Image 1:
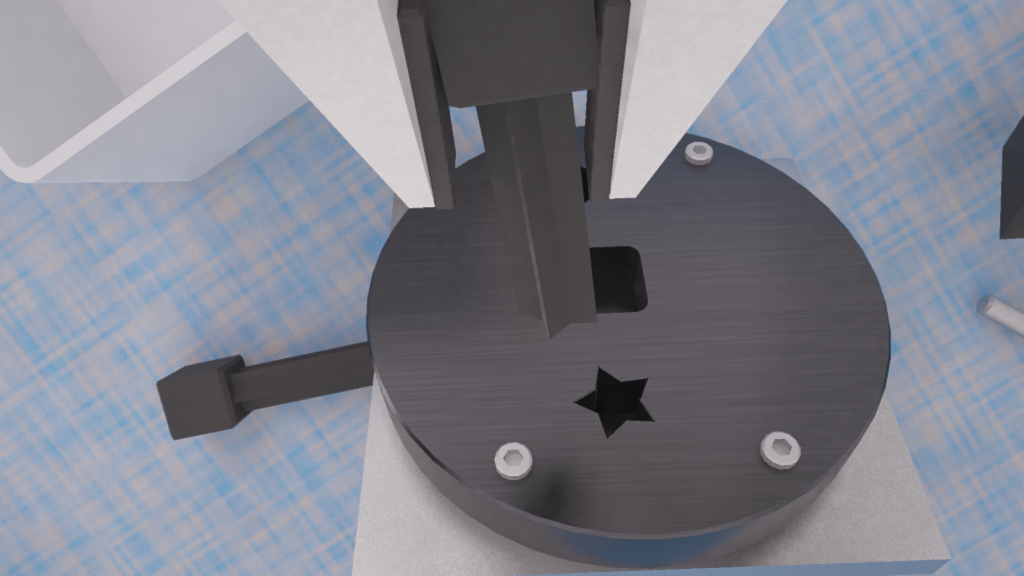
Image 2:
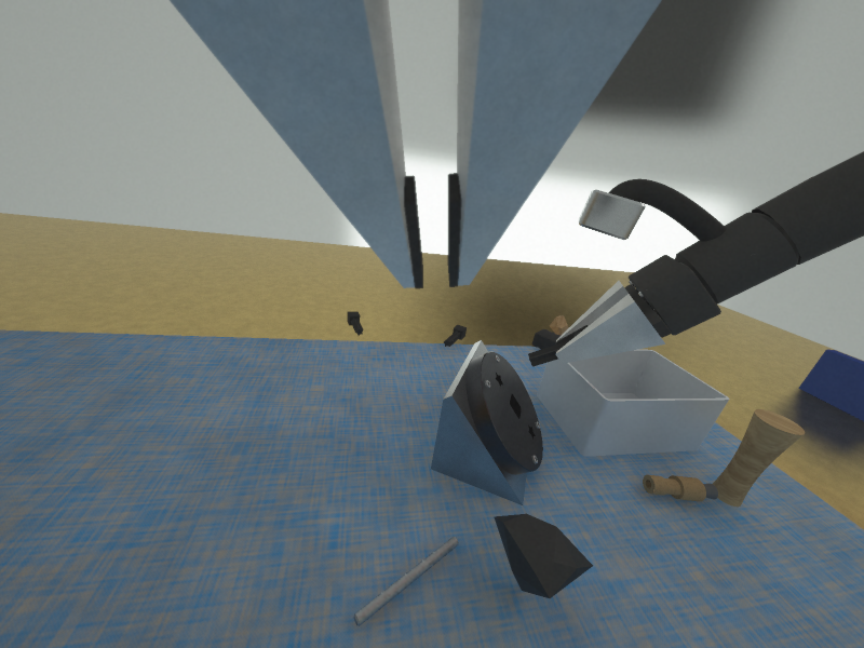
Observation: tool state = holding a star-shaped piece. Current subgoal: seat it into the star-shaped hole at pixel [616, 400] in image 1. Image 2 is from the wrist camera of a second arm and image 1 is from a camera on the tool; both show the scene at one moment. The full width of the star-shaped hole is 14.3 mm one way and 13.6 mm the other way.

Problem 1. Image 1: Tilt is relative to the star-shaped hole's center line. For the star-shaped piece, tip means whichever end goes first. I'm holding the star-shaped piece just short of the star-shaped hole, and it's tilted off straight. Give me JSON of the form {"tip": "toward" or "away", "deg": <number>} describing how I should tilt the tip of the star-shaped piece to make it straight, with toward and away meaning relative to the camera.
{"tip": "away", "deg": 6}
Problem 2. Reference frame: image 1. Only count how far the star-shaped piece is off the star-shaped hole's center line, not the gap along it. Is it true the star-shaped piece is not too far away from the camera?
Yes
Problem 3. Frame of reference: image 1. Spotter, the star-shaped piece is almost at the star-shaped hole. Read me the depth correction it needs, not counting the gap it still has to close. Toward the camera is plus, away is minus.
-3 mm
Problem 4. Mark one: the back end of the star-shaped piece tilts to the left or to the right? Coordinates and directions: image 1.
left
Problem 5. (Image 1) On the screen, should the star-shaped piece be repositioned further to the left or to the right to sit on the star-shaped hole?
It should be repositioned further to the right.
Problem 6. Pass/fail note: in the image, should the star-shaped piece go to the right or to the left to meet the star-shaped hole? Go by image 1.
To the right
